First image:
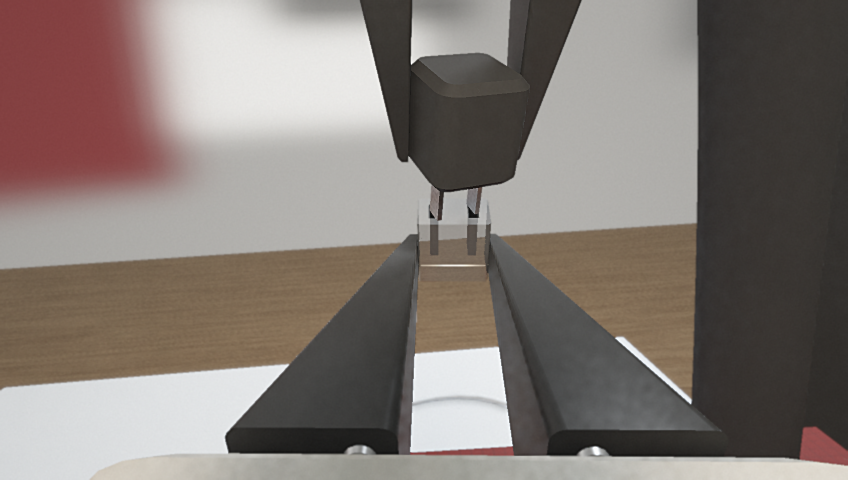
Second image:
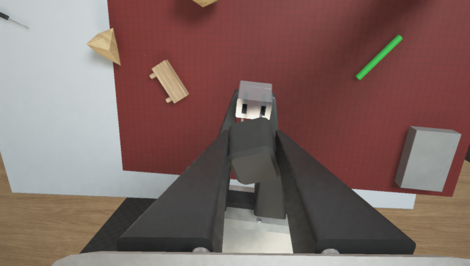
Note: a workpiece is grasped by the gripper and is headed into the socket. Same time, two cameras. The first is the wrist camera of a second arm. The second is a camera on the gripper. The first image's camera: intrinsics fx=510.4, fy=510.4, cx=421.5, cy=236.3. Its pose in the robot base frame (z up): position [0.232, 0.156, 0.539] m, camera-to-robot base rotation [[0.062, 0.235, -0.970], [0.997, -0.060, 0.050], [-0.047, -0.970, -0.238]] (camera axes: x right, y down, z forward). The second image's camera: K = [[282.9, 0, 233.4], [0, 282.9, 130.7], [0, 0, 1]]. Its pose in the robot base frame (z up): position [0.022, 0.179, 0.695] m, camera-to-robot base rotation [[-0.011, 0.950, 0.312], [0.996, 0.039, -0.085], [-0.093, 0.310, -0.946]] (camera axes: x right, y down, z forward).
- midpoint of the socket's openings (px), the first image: [453, 211]
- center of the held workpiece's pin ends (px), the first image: [454, 212]
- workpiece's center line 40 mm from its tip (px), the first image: [466, 88]
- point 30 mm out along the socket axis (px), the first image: [455, 124]
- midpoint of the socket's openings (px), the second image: [253, 109]
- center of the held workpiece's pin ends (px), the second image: [252, 119]
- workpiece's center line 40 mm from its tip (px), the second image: [254, 162]
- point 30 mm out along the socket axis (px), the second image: [251, 139]
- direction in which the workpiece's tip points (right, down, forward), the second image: [0.02, -0.65, 0.76]
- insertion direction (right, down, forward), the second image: [0.09, -0.64, 0.76]
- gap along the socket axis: 3.1 mm
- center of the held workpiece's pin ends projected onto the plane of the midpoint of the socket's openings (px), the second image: [252, 116]
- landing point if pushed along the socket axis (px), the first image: [454, 221]
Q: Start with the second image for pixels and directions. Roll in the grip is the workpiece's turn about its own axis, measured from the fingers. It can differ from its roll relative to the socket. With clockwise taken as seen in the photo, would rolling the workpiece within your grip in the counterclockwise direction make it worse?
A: Yes
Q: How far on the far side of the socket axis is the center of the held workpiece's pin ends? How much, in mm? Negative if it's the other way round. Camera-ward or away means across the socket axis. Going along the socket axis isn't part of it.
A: 5.9
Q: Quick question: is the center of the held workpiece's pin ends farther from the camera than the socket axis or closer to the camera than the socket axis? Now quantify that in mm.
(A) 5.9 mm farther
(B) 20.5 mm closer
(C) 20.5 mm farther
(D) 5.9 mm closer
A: A
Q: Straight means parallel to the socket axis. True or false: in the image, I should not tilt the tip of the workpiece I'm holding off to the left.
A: True
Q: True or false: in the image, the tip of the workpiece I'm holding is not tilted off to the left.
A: False
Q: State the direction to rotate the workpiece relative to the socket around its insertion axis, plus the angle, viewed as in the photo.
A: clockwise, 22°
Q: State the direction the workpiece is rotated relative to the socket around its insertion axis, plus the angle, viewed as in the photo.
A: counterclockwise, 22°
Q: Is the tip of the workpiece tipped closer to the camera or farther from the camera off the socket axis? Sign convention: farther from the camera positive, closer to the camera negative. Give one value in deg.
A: 0
